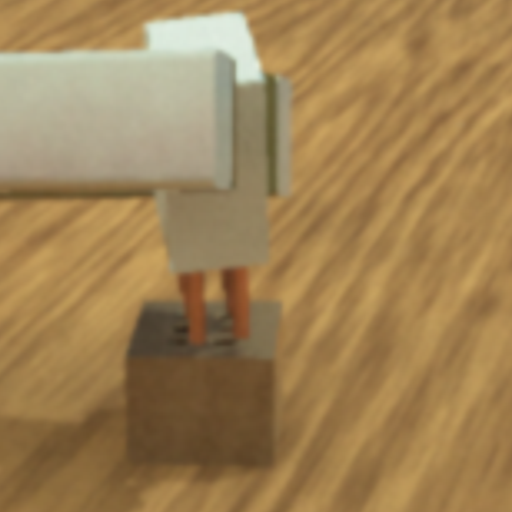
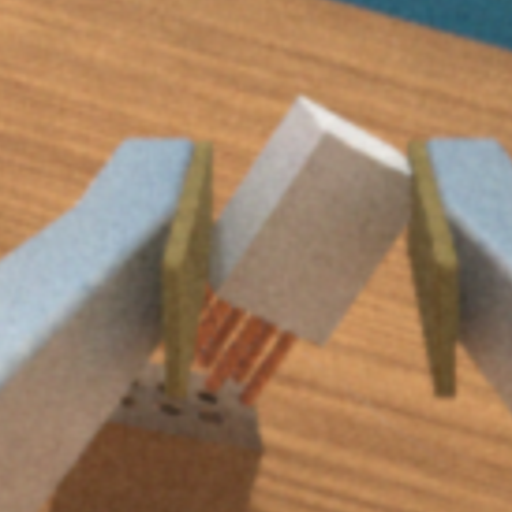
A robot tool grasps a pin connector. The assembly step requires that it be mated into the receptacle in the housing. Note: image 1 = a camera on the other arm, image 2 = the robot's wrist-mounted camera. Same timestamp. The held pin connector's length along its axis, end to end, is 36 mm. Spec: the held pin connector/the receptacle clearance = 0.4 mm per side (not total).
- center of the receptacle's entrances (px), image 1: (206,328)
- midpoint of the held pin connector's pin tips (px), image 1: (214,312)
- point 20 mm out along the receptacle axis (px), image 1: (203,168)
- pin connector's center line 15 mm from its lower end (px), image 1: (209,206)
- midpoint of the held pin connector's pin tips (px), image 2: (206,375)
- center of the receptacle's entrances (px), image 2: (169,398)
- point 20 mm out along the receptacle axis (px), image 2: (212,247)
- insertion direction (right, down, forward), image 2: [-0.27, 0.95, 0.12]
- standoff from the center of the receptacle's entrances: 3.2 mm
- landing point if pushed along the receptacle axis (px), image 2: (199,399)
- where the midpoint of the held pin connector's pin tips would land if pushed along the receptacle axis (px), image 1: (214,338)

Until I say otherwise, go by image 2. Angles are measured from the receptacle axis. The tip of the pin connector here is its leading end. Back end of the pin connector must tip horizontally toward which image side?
Left

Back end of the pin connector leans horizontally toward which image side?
Right

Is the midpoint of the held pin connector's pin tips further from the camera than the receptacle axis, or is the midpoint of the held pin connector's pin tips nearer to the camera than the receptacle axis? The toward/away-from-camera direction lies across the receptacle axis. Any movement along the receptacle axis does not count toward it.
further

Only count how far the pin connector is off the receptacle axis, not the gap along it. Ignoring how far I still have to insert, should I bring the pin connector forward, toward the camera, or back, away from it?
I should bring it forward.

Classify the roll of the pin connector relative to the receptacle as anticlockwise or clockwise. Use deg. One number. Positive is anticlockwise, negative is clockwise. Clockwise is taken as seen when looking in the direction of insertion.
12

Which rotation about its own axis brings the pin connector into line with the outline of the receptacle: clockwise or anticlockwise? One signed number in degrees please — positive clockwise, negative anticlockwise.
12

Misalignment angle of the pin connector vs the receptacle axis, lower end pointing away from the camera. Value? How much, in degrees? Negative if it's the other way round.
-3

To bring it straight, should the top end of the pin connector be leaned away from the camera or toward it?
Lean it 3 degrees toward the camera.

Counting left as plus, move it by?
3.6 mm

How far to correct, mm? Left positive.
3.6 mm

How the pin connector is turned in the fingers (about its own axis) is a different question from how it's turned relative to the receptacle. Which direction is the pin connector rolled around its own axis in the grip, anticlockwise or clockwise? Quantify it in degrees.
anticlockwise, 20°
